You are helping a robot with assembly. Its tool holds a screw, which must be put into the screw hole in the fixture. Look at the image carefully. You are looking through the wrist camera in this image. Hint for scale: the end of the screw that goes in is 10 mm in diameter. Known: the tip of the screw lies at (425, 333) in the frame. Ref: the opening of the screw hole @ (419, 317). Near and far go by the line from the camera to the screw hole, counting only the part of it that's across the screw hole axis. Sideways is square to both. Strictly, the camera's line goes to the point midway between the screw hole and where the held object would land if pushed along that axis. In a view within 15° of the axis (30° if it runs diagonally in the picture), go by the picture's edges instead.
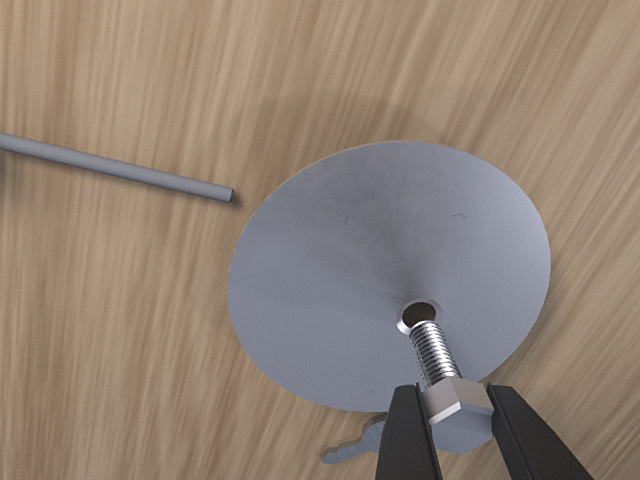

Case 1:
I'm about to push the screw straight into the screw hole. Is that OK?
Yes. It's lined up and straight, so guide it straight in.
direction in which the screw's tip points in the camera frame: [-0.06, -0.49, 0.87]
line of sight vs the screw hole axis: 40°
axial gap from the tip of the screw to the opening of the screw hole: 7.1 mm
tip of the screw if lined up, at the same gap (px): (425, 333)
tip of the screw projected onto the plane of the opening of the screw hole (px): (419, 317)
